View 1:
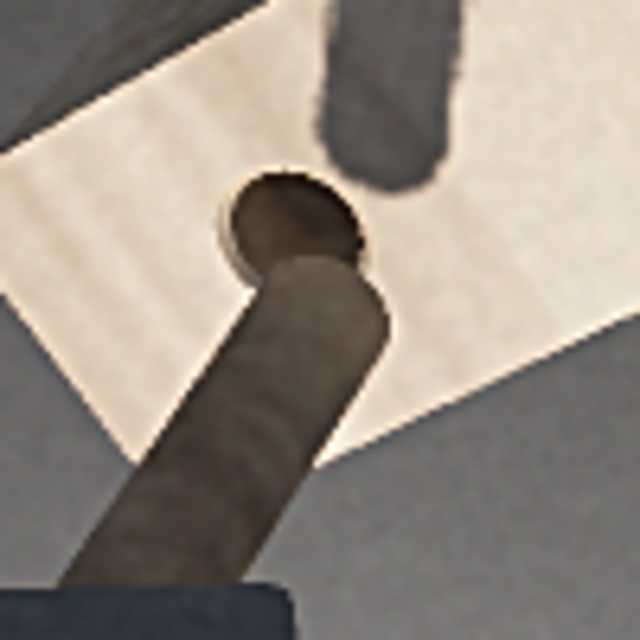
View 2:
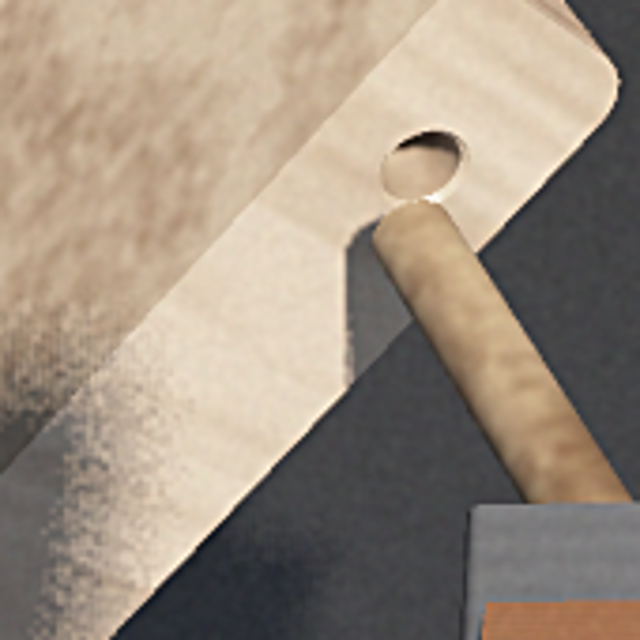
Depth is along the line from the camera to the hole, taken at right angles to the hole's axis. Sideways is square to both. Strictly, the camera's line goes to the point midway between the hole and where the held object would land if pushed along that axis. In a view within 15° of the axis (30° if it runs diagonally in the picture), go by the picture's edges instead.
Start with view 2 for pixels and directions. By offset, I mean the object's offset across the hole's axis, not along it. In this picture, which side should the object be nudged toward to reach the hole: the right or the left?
It should be nudged toward the right.
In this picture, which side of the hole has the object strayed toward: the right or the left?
It has strayed toward the left.
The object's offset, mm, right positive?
-2.7 mm
